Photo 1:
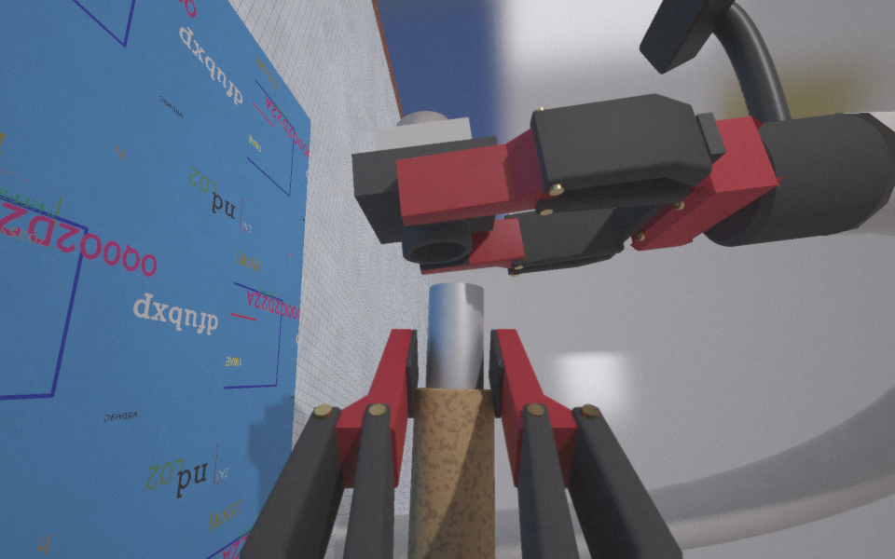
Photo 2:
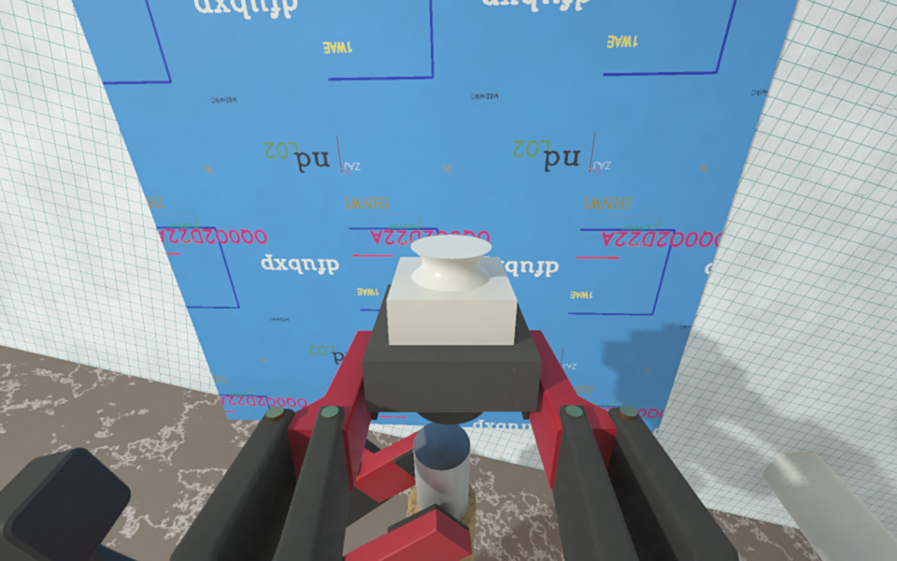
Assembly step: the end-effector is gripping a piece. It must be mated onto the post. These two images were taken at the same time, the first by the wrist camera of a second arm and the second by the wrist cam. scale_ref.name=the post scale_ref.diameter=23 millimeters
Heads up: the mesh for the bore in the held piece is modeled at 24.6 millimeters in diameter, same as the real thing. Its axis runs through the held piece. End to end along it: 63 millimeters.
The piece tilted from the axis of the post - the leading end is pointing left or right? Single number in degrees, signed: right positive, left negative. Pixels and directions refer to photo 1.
8

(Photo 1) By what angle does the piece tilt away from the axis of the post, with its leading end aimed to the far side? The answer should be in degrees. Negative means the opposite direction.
-1

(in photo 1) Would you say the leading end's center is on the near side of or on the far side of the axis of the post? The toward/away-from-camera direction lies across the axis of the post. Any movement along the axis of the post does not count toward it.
far side

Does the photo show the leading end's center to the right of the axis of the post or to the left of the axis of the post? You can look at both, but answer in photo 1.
left

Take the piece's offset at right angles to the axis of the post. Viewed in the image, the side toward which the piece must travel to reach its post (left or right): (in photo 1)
Right
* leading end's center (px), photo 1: (437, 252)
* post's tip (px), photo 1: (456, 289)
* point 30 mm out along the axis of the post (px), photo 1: (457, 222)
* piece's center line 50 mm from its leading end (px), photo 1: (426, 153)
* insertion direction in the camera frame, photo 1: [-0.03, 0.97, -0.26]
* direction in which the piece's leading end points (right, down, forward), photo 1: [0.12, 0.96, -0.27]
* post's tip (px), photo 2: (441, 444)
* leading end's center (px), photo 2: (449, 397)
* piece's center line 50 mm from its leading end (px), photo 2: (450, 281)
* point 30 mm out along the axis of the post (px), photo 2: (441, 390)
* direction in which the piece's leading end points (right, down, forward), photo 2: [-0.01, 0.93, 0.38]
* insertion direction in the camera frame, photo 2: [0.00, 0.86, 0.51]
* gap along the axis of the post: 17.1 mm
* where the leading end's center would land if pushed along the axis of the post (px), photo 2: (449, 426)
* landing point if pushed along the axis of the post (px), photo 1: (436, 290)

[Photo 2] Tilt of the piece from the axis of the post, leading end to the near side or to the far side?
near side

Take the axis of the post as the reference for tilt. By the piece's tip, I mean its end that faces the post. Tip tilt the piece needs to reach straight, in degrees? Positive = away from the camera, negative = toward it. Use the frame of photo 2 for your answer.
+8°
